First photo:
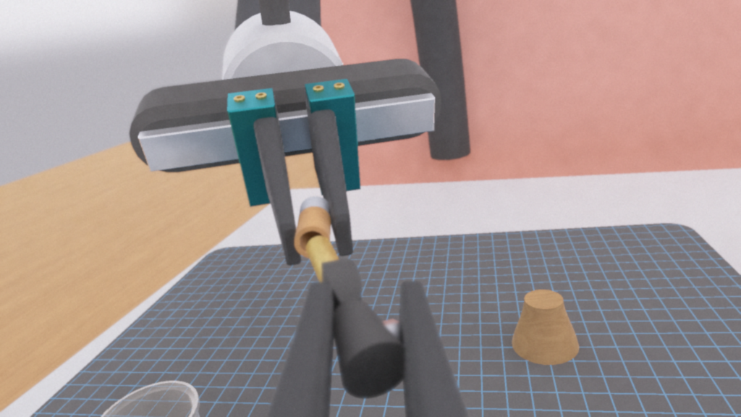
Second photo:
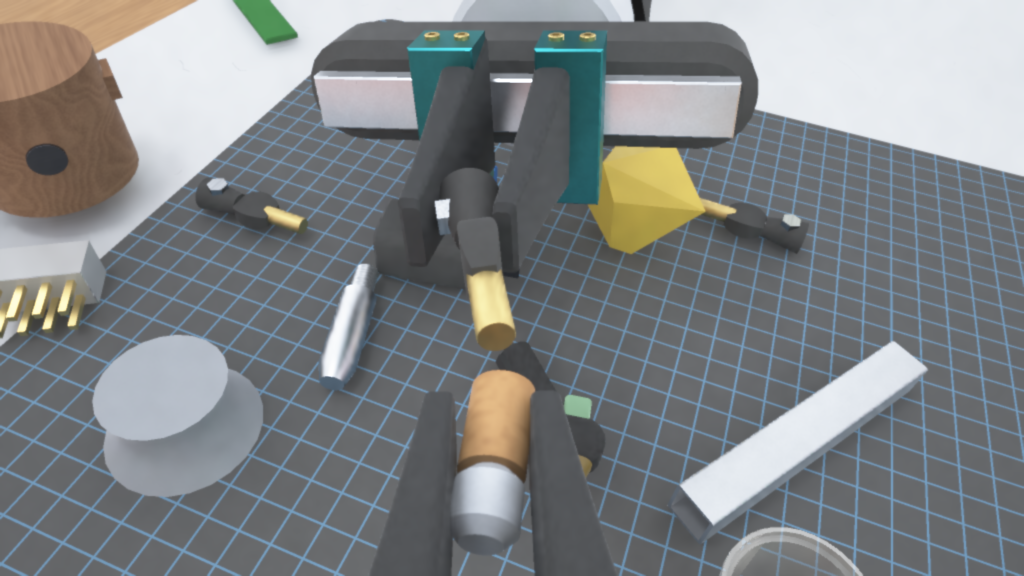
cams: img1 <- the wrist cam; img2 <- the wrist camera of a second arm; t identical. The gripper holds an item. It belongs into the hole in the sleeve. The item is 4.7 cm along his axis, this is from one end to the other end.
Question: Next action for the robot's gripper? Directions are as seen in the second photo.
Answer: Swing the item's tail end 14 degrees to the right and 8 degrees nearer to the camera, pivoting on its tip. Move the item 2.6 mm to the right and 2.7 mm further from the camera. Then slide it straight in.
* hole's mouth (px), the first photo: (312, 242)
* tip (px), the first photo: (318, 246)
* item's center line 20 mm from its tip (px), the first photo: (338, 289)
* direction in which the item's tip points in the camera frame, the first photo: [-0.33, -0.44, 0.83]
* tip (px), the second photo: (496, 337)
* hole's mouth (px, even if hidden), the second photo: (503, 390)
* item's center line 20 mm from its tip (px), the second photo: (482, 267)
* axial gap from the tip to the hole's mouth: 8.8 mm
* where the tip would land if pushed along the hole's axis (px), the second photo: (489, 377)
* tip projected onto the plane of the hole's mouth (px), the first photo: (319, 232)

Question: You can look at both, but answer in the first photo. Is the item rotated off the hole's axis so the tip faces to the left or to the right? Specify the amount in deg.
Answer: 16 degrees left

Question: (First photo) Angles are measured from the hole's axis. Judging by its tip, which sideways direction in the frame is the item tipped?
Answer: Left

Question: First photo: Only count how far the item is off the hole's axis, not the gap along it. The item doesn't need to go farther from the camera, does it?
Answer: Yes, it does.

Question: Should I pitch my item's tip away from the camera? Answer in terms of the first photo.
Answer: Yes.

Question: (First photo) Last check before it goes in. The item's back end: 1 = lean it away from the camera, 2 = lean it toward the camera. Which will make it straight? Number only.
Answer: 2
